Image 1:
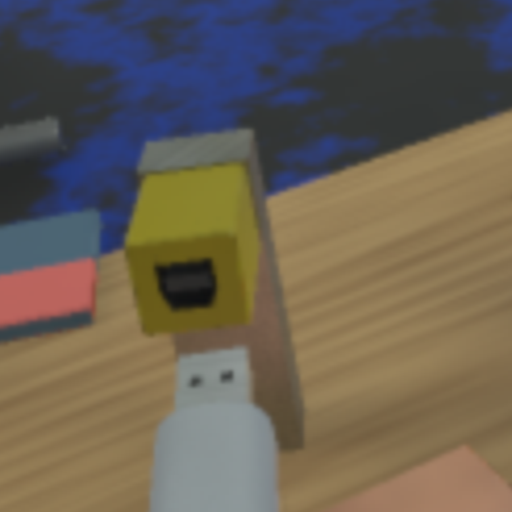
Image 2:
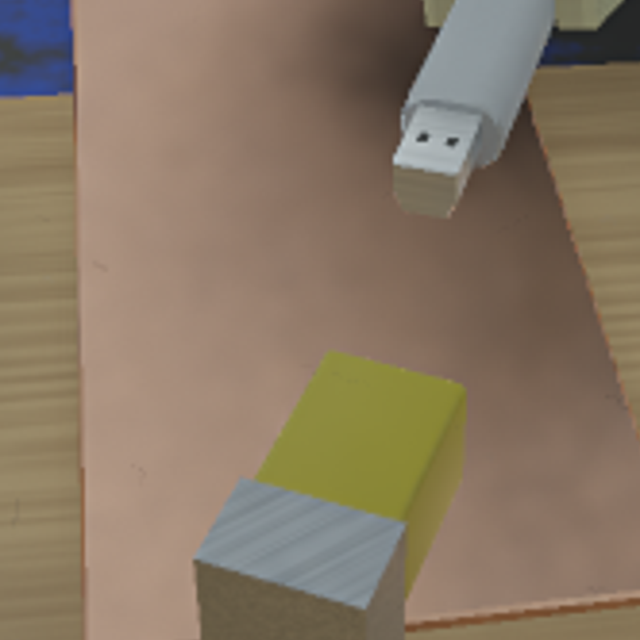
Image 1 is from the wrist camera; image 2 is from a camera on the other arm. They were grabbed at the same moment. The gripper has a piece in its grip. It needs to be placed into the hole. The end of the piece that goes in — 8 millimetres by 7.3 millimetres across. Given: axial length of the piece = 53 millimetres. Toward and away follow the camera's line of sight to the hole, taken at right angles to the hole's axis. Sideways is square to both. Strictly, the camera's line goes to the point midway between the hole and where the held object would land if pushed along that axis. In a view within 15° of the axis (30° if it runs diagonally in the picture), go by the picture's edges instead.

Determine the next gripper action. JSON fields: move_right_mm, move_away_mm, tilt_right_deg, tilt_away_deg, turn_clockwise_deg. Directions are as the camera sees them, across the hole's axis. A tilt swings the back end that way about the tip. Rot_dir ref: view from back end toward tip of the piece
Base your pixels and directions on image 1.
{"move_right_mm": -5.7, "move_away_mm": 7.3, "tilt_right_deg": -4, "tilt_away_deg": 1, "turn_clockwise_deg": -1}
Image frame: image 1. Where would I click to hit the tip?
x=217, y=377
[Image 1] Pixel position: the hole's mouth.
x=187, y=285
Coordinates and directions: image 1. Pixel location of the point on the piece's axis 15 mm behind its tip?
x=215, y=458
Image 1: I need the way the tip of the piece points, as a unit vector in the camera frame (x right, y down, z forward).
[-0.02, -0.30, 0.95]
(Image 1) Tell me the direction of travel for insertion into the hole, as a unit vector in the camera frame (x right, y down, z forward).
[0.05, -0.31, 0.95]
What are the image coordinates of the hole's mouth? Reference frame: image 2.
x=396, y=414
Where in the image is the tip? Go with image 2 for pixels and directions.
x=424, y=192
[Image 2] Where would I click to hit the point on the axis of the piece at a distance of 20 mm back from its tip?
x=467, y=97
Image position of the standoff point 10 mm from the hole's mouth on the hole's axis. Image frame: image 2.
x=427, y=353
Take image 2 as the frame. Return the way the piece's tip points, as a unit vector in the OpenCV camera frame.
[-0.26, 0.63, -0.73]
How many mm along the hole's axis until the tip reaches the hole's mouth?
30.7 mm
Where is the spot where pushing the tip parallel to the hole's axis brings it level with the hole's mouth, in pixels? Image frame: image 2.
x=327, y=362
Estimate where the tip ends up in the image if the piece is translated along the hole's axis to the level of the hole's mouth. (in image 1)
x=236, y=246
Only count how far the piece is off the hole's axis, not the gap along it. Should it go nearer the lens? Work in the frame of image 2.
No
